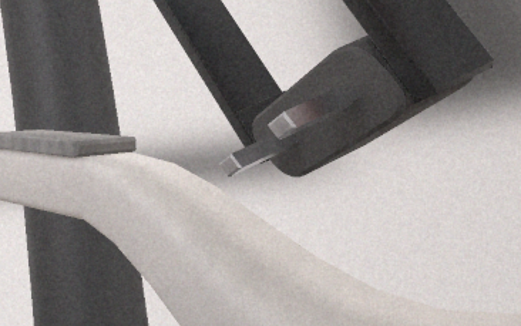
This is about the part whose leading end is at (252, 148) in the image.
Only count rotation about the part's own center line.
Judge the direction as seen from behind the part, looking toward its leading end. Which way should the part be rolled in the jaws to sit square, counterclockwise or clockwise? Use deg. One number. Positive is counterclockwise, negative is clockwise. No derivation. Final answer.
8.8
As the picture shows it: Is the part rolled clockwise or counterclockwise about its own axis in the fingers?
counterclockwise
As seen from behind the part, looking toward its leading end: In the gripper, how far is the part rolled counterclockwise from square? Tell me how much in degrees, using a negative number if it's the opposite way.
-8.8
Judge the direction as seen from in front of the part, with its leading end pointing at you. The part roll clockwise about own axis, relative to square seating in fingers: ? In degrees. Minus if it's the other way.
-8.8
